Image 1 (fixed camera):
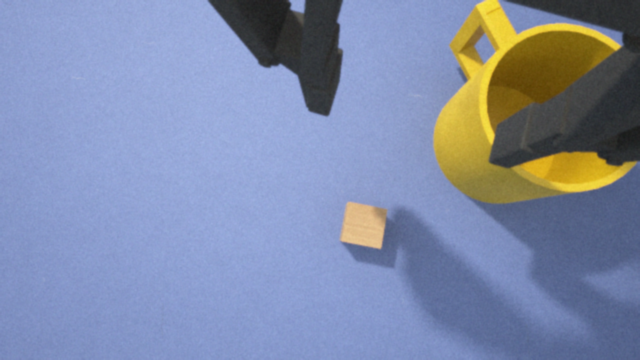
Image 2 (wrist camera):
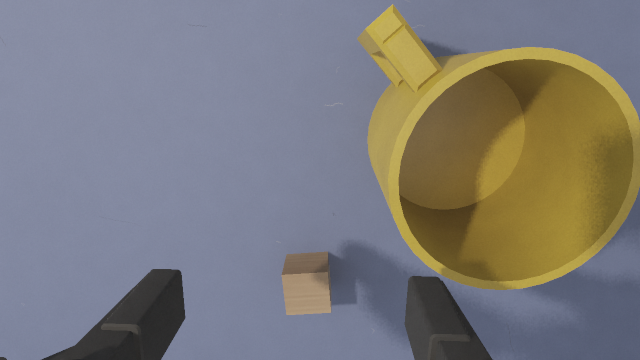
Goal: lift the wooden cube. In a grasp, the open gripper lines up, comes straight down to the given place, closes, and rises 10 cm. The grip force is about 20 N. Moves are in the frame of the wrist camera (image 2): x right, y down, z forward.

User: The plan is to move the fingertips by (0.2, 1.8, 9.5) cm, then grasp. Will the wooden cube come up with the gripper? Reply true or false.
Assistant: true
